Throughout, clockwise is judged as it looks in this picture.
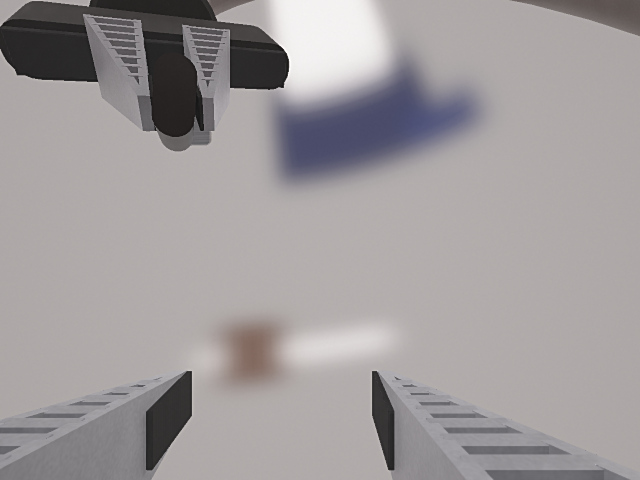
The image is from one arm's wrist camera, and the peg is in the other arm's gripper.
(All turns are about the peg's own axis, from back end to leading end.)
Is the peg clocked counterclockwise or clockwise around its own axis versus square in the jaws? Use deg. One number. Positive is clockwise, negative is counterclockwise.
+10.6
